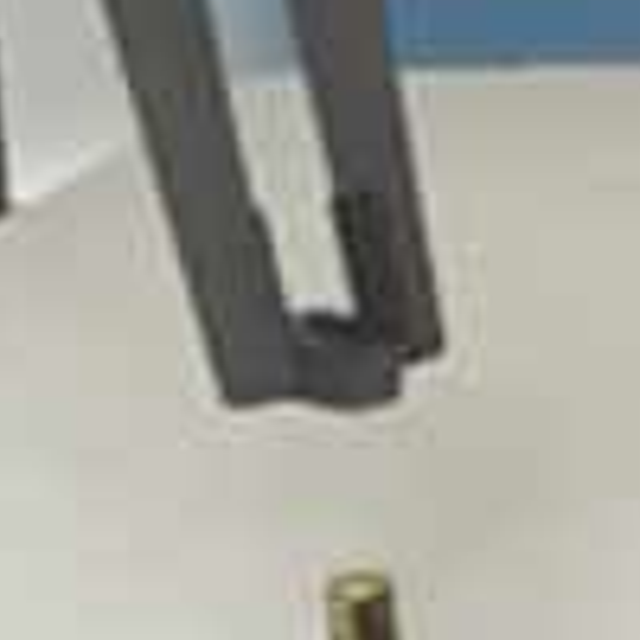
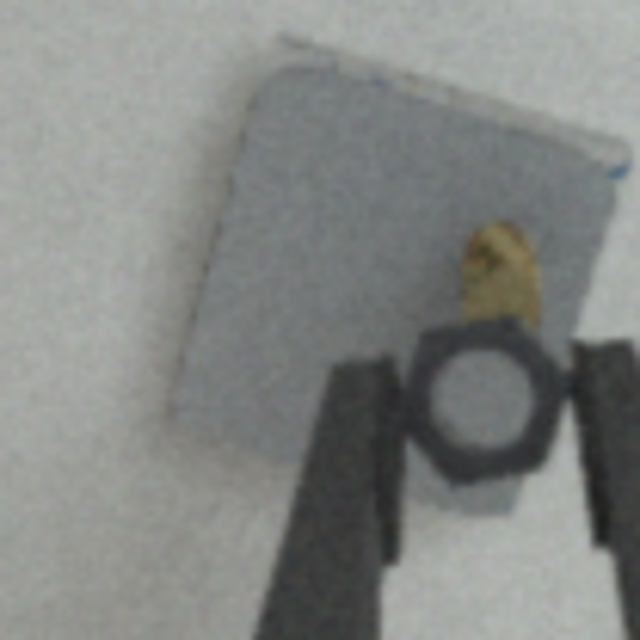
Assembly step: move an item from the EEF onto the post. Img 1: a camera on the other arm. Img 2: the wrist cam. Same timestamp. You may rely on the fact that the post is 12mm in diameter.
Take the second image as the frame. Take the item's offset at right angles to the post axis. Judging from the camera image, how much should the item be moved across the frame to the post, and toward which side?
1.8 mm toward the right

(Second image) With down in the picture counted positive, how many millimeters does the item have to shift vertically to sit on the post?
-5.2 mm

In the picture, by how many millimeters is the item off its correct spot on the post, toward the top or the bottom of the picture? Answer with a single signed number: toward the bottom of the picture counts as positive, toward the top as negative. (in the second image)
+5.2 mm

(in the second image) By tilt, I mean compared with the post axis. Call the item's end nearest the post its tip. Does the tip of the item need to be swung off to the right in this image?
No.

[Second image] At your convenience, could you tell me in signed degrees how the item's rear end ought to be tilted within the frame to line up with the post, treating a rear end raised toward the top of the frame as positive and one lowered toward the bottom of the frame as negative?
-12°

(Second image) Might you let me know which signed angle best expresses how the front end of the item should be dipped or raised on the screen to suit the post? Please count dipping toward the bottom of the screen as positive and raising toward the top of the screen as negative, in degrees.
-12°
